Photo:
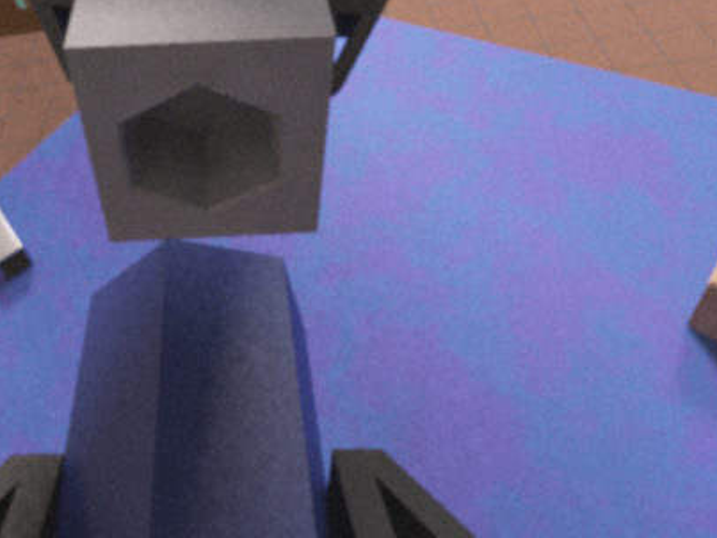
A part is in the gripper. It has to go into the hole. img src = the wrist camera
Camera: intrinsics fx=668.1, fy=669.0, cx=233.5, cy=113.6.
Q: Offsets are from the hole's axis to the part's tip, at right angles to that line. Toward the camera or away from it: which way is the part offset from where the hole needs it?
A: Toward
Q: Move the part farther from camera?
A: Yes
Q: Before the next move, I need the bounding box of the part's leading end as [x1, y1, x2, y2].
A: [96, 240, 302, 370]
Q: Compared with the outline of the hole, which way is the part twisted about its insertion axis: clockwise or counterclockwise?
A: It's twisted counterclockwise.
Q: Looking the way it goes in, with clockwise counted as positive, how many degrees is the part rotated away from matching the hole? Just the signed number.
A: -13
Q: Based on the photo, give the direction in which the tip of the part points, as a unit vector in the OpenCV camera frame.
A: [-0.03, -0.59, 0.80]
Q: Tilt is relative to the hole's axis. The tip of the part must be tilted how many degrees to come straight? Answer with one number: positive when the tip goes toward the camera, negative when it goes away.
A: +5°
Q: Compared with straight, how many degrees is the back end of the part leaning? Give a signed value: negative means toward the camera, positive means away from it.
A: -5°
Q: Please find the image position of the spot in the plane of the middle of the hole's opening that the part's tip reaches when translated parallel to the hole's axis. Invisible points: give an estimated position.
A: (199, 134)
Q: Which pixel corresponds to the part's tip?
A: (201, 311)
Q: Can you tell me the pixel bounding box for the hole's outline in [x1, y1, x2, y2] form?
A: [122, 91, 280, 209]
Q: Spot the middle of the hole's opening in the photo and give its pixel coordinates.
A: (203, 155)
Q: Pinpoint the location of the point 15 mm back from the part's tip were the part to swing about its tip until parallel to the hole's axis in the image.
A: (202, 474)
